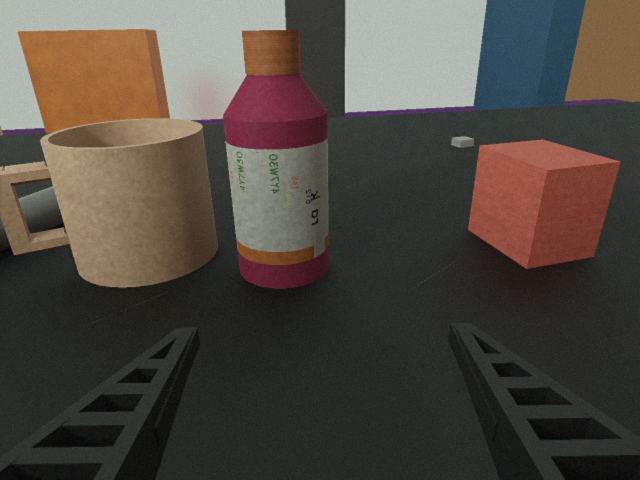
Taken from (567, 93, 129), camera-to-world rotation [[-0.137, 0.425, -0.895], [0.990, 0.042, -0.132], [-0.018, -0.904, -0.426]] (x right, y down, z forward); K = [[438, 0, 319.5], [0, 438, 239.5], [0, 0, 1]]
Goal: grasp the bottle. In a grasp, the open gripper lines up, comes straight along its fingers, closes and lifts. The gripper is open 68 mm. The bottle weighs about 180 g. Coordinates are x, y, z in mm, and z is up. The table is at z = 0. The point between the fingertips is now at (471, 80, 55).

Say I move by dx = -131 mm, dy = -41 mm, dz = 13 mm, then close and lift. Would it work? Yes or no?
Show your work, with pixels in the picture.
Open fingertips: (216, 160) and (342, 158)
Their height above the table: 67 mm
Way in: clear.
The fingers overlap it by 22 mm from their tips.
Width at the pads: 52 mm
Once gripped, the pads press on it about 10° from head-on.
Weight: about 180 g
Center of mass: (279, 179)
The pads can hold that.
Answer: Yes
